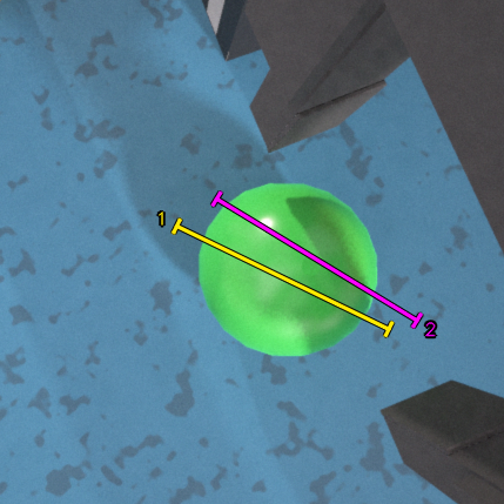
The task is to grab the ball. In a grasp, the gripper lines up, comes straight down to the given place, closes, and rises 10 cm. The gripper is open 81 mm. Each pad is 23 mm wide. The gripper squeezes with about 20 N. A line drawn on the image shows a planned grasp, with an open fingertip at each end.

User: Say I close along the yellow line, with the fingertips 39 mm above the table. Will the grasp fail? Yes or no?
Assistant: No
